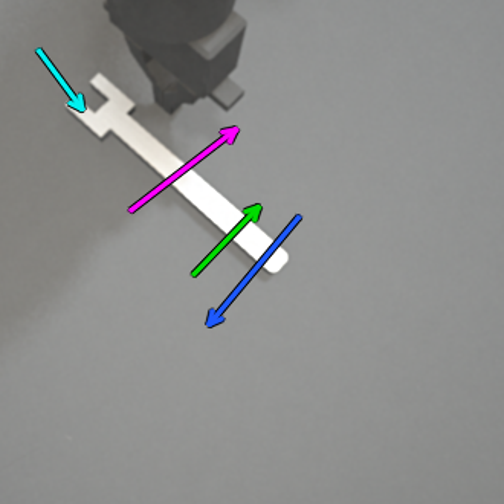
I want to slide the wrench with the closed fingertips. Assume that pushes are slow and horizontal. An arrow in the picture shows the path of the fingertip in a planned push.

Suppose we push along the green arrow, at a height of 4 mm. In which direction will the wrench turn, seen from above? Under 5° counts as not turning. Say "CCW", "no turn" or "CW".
CCW
